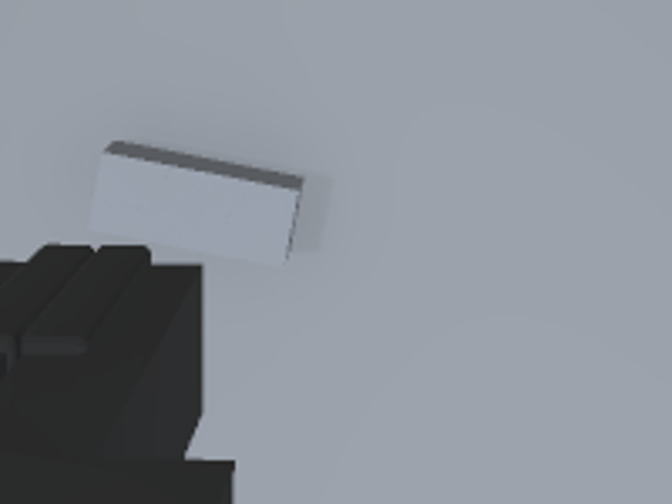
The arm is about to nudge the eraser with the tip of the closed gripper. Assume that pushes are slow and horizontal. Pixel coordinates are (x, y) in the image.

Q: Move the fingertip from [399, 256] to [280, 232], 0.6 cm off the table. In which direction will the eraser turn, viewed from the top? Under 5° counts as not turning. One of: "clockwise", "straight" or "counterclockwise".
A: straight
